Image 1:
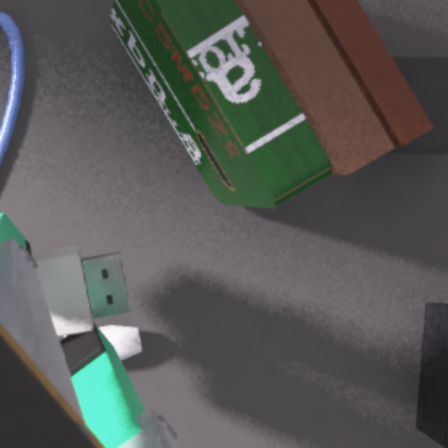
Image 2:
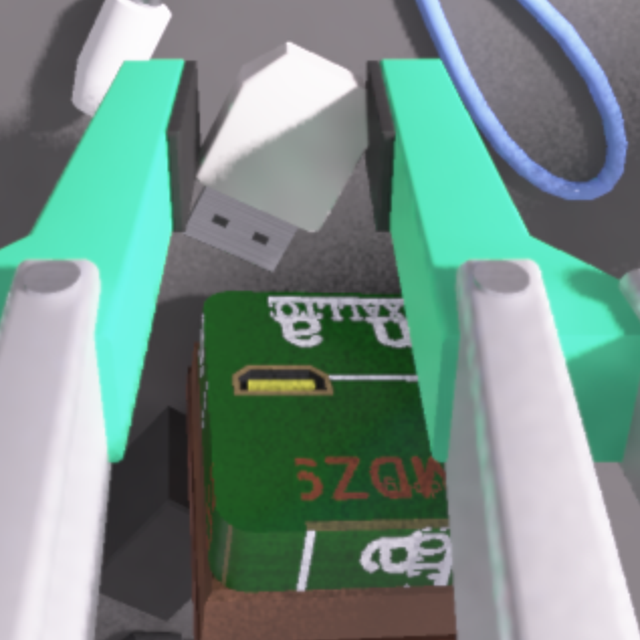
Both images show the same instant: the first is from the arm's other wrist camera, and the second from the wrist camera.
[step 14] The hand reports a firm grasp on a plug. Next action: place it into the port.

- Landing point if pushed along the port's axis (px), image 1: (251, 207)
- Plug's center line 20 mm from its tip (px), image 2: (291, 128)
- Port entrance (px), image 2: (281, 379)
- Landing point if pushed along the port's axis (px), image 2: (209, 417)
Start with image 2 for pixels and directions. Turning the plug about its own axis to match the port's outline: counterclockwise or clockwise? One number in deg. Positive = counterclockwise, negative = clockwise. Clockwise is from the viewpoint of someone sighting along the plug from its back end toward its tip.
7
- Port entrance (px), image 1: (214, 160)
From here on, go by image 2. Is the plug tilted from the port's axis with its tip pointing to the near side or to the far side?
Near side
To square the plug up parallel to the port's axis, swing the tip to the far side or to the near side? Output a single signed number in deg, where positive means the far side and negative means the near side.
6
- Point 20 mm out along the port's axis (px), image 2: (296, 280)
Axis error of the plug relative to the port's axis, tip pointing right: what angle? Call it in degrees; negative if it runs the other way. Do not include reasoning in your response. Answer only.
-20
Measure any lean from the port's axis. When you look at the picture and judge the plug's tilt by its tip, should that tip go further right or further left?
The tip should go further right.
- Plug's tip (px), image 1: (125, 280)
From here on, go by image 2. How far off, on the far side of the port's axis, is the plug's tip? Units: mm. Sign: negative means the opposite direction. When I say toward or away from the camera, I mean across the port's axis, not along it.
-10.4
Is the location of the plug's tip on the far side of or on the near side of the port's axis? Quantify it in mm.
10.4 mm to the near side
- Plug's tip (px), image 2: (227, 246)
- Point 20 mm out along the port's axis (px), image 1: (138, 206)
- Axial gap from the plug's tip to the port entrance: 31.8 mm
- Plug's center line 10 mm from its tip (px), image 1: (82, 288)
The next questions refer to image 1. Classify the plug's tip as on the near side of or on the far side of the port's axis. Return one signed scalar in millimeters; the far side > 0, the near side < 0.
-6.9
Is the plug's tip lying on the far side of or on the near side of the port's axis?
Near side
